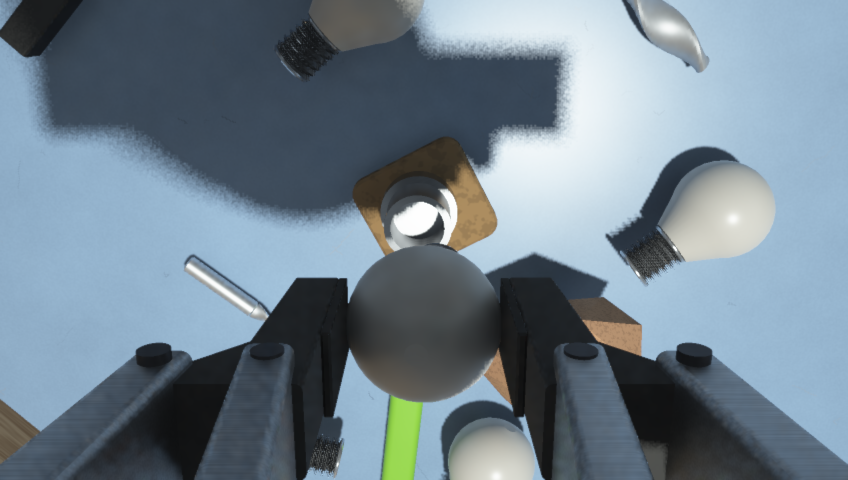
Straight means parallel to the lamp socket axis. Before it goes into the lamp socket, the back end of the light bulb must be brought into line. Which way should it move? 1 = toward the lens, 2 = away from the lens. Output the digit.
2

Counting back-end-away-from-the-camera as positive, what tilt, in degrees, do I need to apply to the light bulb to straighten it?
2 degrees

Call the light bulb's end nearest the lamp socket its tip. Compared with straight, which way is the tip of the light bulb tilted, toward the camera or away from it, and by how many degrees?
Away from the camera, 2°

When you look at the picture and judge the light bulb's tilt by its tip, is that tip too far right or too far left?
The tip is too far right.

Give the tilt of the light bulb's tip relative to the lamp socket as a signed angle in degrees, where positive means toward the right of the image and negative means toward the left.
+4°

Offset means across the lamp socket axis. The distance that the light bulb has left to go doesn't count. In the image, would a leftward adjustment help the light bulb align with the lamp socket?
Yes

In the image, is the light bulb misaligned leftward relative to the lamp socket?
No

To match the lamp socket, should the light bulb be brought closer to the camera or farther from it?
Farther

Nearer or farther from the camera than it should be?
nearer

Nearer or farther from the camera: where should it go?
farther
